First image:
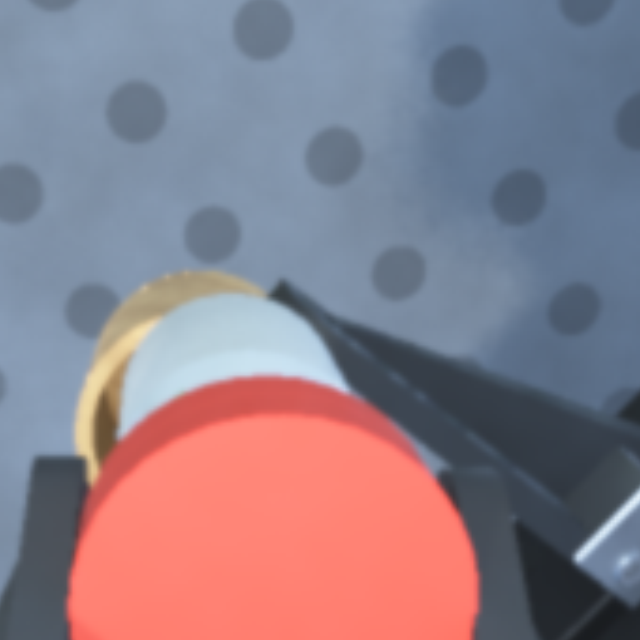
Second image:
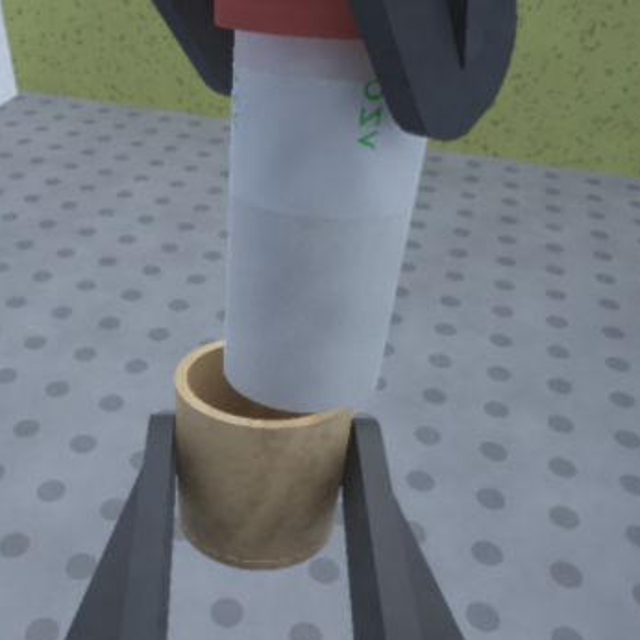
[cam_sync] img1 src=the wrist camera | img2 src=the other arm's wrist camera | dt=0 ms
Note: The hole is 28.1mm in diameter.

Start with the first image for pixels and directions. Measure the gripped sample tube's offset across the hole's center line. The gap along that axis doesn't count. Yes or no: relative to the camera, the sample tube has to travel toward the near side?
No
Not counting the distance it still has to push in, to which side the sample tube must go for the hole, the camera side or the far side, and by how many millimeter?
To the far side, 4.7 mm.
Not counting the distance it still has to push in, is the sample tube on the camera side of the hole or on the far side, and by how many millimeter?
On the camera side, 4.7 mm.
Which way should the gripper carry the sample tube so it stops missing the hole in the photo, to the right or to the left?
It should carry it to the left.
